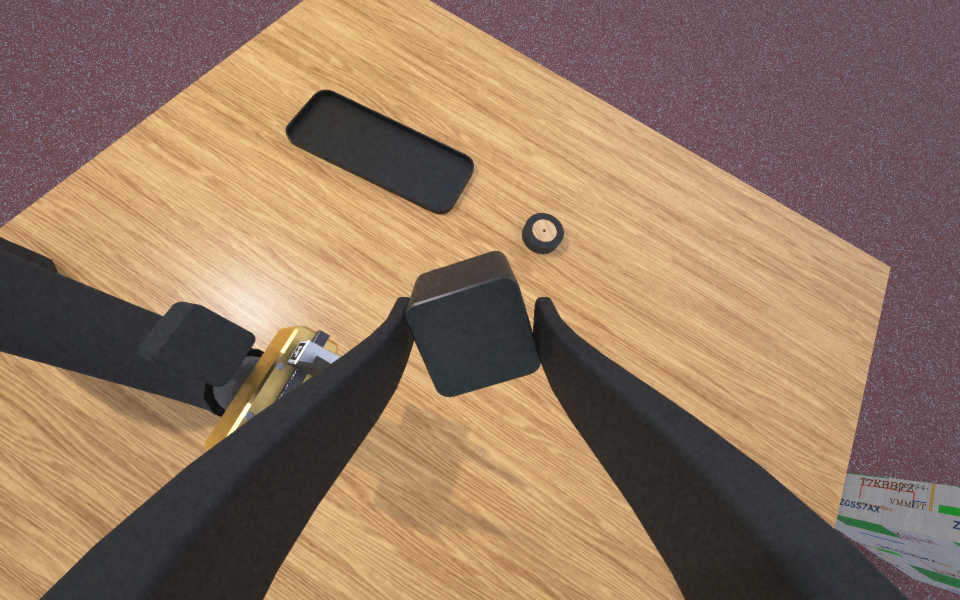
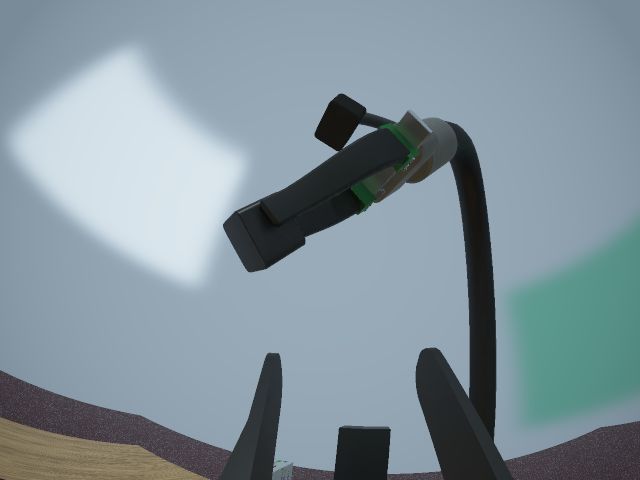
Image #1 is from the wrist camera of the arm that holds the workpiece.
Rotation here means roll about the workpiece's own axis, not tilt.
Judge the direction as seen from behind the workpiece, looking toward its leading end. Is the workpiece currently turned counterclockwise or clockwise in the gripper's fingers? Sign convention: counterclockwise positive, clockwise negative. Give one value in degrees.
18

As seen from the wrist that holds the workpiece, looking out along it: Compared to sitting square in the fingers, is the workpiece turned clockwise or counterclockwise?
Counterclockwise
